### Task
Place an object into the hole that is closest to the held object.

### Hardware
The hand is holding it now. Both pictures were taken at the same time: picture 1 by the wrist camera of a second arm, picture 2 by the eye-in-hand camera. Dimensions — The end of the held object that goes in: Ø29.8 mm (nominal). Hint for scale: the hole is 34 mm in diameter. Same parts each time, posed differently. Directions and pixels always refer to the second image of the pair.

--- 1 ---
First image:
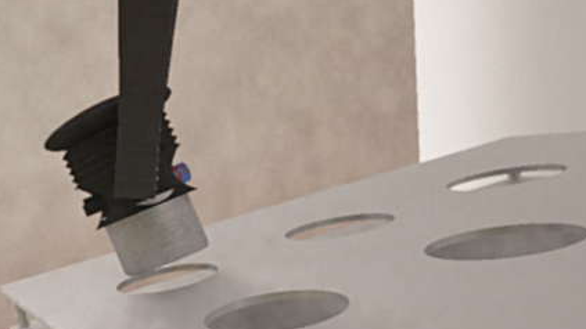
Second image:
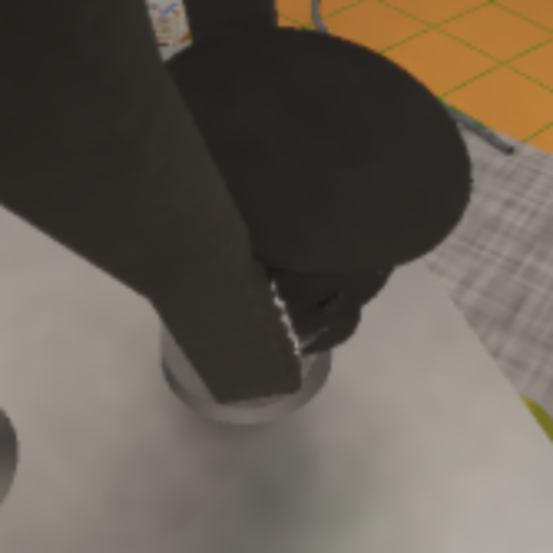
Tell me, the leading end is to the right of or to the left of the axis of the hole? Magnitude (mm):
Left, 1.8 mm
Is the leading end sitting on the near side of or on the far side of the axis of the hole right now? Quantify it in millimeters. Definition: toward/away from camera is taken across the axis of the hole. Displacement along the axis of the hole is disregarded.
Near side, 2.0 mm

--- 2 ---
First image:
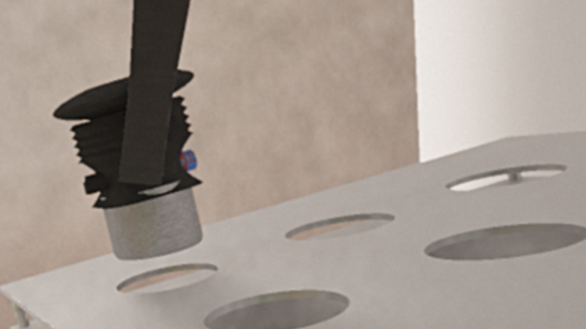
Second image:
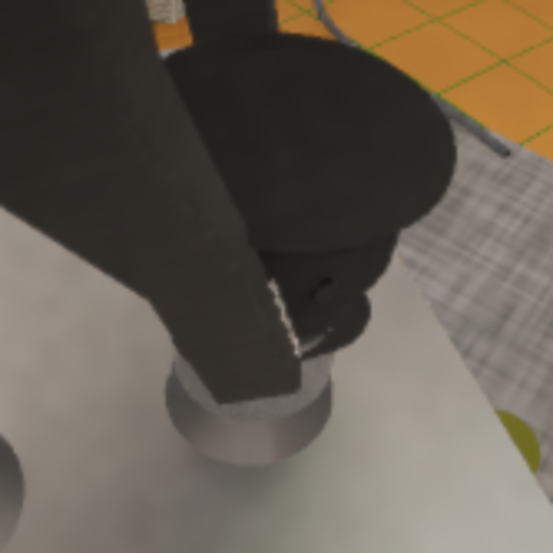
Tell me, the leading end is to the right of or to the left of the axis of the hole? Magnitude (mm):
0.0 mm
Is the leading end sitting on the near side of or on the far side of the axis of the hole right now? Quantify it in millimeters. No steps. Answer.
0.0 mm

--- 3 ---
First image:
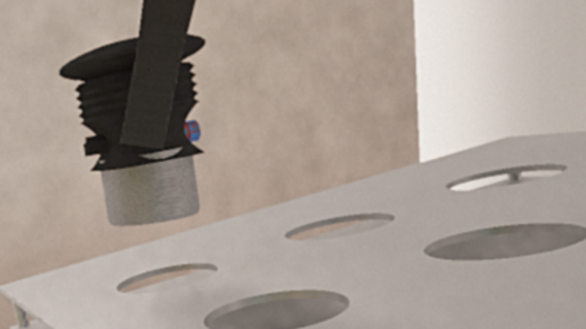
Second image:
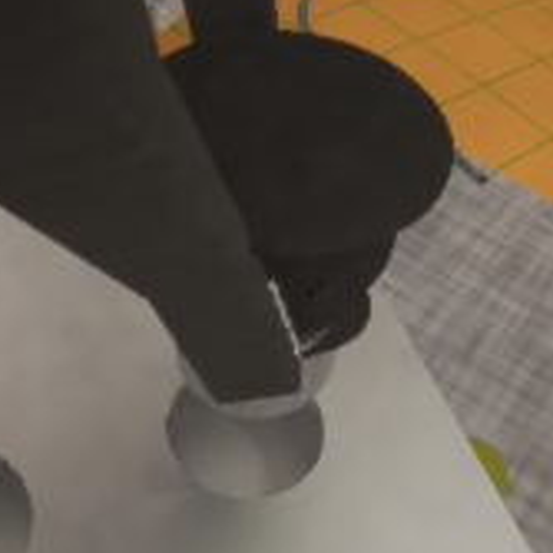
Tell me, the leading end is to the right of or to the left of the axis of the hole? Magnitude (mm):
Left, 1.3 mm
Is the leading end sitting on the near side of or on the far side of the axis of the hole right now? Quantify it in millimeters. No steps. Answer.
Far side, 2.5 mm

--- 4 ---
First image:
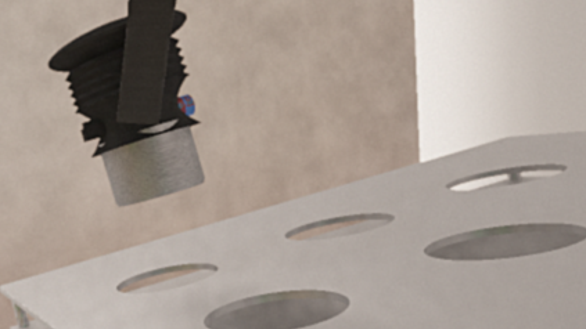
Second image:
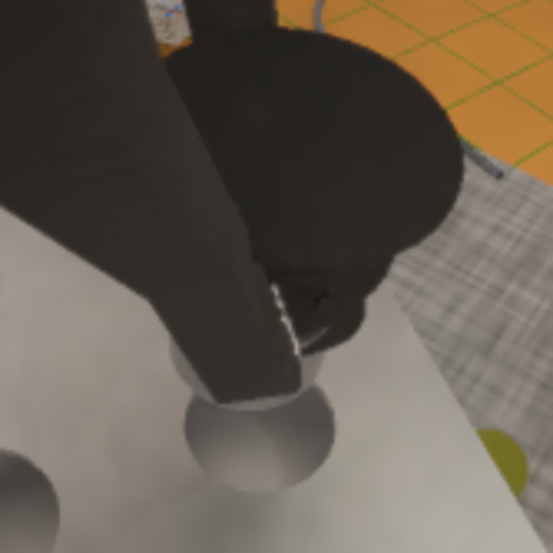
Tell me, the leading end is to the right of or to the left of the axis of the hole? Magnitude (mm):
Left, 4.7 mm
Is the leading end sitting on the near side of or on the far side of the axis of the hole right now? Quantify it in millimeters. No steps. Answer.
Near side, 0.5 mm
